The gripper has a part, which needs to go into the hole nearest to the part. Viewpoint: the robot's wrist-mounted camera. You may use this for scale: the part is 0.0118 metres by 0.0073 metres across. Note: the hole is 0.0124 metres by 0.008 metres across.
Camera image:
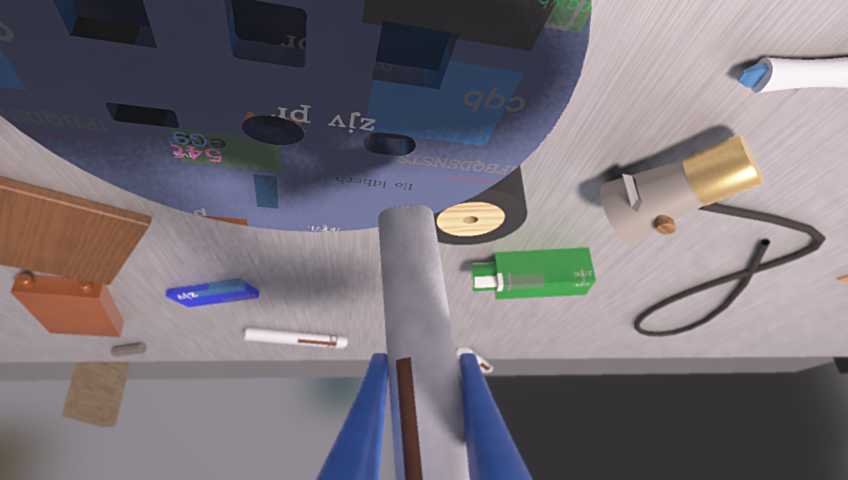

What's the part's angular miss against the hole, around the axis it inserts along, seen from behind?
13 degrees counterclockwise
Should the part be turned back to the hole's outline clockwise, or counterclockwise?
clockwise
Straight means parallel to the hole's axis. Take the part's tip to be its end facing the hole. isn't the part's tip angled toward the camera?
no
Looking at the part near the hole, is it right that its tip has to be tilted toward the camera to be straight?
Yes
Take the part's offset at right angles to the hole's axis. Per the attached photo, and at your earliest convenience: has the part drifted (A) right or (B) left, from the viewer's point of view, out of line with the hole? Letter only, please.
A
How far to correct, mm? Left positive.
3.3 mm
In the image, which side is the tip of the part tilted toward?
Left
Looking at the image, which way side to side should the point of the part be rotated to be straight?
Right
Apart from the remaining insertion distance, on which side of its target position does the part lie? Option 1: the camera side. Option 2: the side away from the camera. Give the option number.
1
